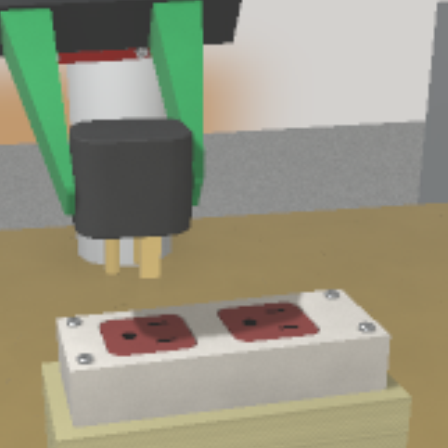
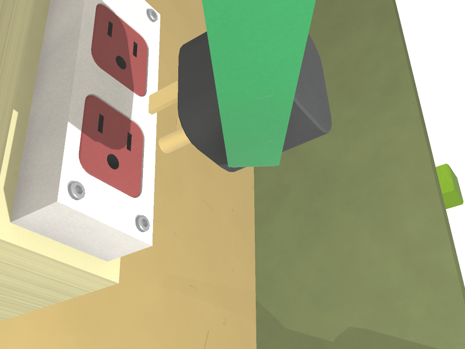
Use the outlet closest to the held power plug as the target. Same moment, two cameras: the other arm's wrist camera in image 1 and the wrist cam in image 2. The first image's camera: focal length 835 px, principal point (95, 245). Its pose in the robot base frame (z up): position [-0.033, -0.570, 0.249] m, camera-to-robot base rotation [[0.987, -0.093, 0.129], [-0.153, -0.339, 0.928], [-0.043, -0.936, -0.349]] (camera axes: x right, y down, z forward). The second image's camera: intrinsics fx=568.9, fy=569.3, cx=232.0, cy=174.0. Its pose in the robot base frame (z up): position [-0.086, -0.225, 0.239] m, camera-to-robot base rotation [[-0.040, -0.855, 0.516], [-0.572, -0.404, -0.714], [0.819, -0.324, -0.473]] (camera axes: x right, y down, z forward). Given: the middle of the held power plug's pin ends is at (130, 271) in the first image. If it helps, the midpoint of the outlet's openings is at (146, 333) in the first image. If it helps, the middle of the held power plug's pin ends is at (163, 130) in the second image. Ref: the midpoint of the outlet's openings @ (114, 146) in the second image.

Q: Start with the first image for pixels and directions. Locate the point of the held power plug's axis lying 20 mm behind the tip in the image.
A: (130, 212)
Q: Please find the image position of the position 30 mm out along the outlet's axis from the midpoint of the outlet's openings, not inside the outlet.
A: (144, 248)
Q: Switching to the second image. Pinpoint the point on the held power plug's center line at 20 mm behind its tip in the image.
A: (218, 103)
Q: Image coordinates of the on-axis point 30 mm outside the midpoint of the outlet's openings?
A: (188, 110)
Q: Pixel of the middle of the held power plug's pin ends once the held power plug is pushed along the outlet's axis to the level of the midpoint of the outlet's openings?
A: (109, 155)
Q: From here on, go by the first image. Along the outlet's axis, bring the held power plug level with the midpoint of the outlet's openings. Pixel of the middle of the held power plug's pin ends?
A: (132, 333)
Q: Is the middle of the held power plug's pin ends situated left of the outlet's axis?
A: yes
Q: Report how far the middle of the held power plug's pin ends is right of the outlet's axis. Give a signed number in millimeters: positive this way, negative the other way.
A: -4.7
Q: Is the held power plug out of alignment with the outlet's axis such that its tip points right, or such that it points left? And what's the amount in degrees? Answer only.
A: 1 deg left
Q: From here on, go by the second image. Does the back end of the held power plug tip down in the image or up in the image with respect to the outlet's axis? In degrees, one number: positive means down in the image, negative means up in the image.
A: 0
